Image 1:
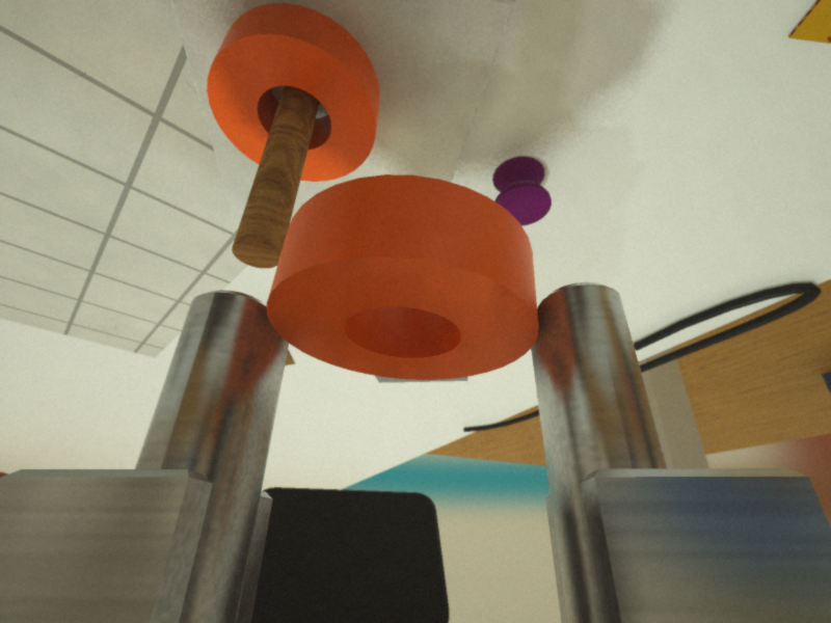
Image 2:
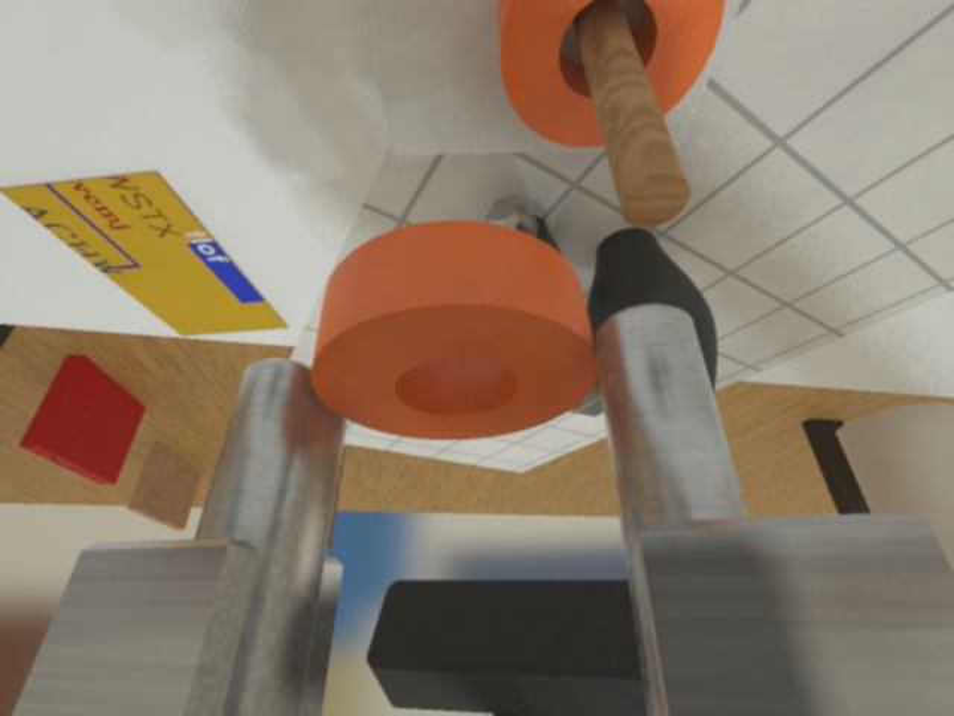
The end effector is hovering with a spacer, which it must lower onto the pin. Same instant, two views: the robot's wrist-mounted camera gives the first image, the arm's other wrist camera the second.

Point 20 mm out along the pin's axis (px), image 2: [688, 306]
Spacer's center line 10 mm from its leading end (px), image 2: [456, 366]
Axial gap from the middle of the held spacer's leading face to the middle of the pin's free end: 9 mm
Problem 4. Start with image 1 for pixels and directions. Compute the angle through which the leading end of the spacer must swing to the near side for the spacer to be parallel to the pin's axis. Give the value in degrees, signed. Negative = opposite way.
-1
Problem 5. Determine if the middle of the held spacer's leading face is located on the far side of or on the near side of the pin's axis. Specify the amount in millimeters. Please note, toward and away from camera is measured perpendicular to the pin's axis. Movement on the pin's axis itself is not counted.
20 mm to the near side
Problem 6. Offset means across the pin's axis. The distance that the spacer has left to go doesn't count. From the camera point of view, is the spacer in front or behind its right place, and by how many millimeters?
In front, 20 mm
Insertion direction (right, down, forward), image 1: [0.03, -0.87, 0.50]
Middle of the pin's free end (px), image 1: [256, 255]
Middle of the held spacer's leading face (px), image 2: [455, 317]
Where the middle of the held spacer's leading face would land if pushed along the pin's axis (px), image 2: [456, 277]
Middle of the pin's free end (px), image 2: [655, 202]
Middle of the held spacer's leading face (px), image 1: [409, 265]
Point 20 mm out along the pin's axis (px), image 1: [233, 337]
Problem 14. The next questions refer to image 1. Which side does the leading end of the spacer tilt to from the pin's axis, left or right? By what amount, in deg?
2 deg right
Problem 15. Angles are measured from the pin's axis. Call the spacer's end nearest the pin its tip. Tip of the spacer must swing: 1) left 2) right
1
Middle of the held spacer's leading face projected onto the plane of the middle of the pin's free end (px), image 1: [411, 227]
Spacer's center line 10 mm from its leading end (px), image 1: [405, 312]
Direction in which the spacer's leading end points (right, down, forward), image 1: [0.06, -0.87, 0.49]
